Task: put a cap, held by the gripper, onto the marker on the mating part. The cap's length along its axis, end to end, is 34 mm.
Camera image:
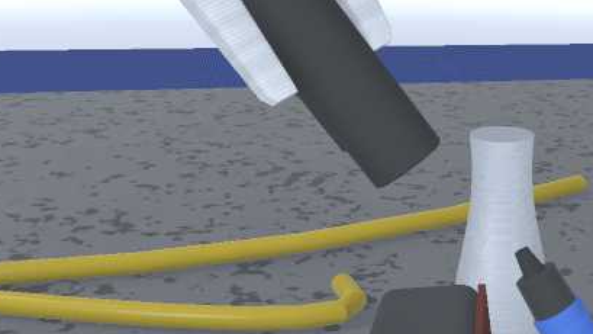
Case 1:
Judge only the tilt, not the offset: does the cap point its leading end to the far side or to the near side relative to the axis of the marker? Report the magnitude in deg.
3 degrees to the far side
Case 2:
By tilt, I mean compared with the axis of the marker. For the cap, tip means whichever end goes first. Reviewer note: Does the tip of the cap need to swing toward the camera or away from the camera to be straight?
The tip needs to swing 3° toward the camera.
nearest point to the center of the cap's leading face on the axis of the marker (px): (453, 136)
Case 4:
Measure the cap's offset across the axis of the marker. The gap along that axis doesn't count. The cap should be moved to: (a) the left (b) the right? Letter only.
b
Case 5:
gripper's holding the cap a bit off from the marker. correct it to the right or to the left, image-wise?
to the right
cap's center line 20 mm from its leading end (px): (326, 58)
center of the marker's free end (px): (521, 250)
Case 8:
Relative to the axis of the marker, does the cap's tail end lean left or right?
left
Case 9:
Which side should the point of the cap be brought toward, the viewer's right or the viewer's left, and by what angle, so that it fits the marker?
The viewer's left, 6°
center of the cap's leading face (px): (409, 164)
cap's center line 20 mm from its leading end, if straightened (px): (339, 51)
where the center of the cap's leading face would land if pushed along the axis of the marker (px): (480, 280)
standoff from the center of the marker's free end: 22.3 mm
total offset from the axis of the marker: 9.2 mm
